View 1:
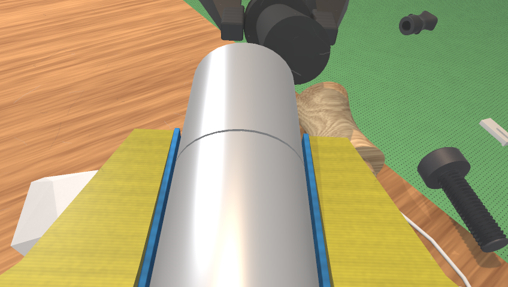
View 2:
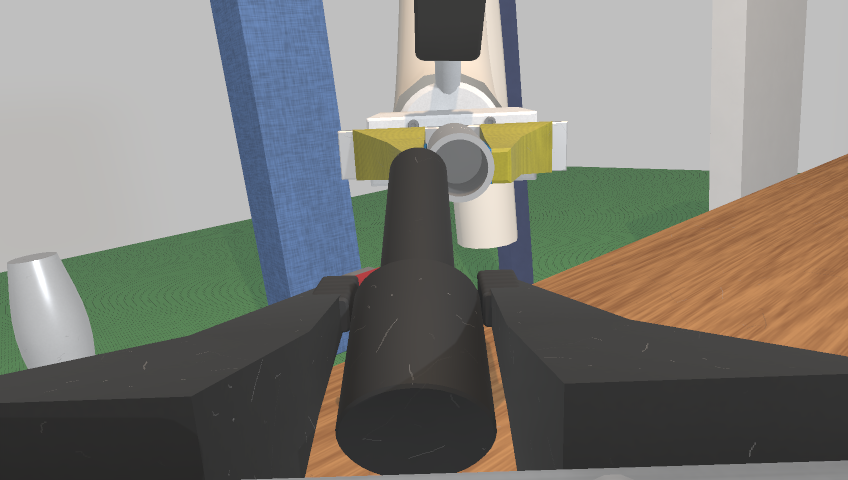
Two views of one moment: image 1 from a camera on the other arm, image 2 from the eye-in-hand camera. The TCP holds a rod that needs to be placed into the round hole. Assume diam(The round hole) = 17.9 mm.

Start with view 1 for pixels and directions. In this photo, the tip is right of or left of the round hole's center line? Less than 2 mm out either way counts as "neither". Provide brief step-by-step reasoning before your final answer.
Tip at (296, 51), round hole at (243, 88)
Gap along the axis ≈ 14.4 mm
Pushed straight in, it lands at (301, 86)
Its miss has a component of 58.0 px right
Scale that way ≈ 4.64 px/mm
Offset = 58.0 / 4.64 = 12.5 mm
So: Right

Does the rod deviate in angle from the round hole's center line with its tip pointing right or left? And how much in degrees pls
Right, 3 degrees

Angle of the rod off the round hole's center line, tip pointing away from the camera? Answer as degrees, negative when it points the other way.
-21
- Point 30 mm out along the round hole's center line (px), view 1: (246, 23)
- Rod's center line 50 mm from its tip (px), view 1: (279, 28)
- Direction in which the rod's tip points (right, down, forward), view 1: [0.01, 0.40, -0.92]
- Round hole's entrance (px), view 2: (459, 168)
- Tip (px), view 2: (418, 173)
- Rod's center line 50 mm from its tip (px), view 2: (417, 290)
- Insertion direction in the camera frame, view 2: [0.01, -0.27, 0.96]
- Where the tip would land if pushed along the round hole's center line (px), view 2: (419, 166)

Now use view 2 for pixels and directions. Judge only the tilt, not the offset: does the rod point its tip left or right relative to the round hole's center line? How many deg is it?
Left, 1 degree

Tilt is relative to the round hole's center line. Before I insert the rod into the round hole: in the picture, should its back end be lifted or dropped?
Lifted
